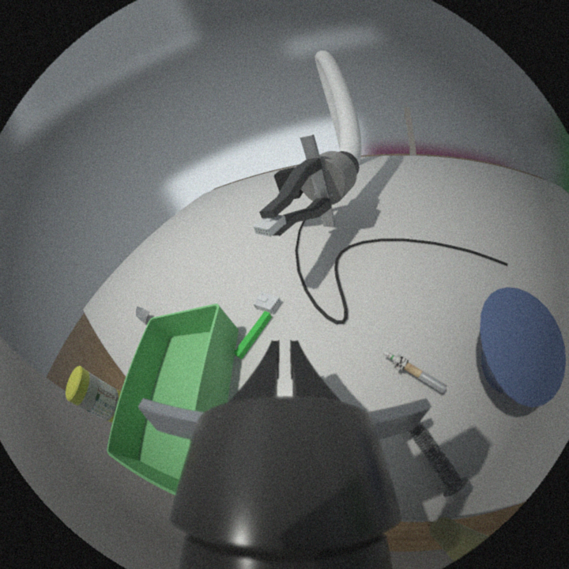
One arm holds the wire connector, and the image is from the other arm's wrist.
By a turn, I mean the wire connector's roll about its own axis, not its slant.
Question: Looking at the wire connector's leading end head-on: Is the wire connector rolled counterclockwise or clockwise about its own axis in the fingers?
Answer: clockwise
